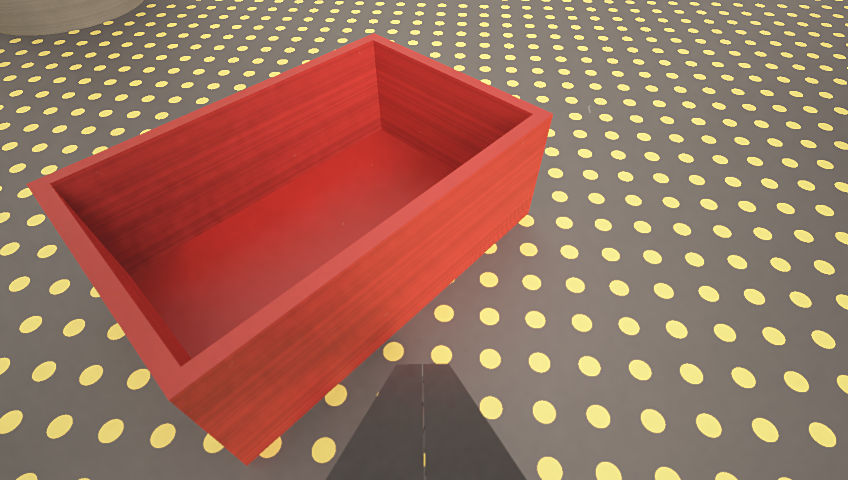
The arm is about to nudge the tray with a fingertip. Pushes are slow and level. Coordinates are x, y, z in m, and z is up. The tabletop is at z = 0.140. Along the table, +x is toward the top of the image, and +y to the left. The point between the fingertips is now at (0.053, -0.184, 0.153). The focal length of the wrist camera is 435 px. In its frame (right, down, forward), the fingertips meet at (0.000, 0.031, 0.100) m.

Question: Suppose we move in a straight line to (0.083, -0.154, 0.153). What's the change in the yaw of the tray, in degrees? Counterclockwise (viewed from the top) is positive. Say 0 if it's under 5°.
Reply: -16
